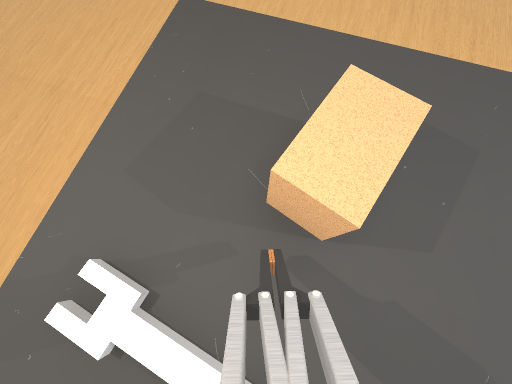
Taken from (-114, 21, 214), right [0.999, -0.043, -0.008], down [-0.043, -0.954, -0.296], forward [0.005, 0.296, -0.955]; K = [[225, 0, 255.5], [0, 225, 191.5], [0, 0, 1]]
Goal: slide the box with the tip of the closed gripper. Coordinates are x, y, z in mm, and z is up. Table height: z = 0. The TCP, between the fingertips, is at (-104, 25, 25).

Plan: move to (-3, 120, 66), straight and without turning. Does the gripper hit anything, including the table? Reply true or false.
true
